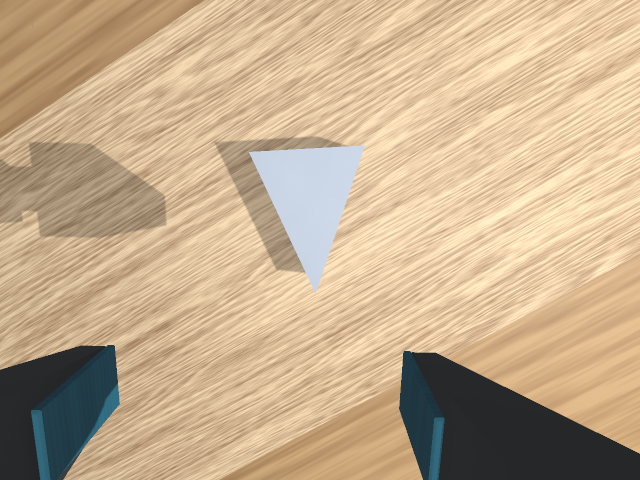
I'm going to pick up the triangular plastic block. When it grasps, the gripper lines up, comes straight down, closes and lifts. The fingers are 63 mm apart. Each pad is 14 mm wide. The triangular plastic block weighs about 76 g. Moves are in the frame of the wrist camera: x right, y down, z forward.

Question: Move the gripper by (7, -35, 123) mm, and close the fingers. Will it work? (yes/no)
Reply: yes
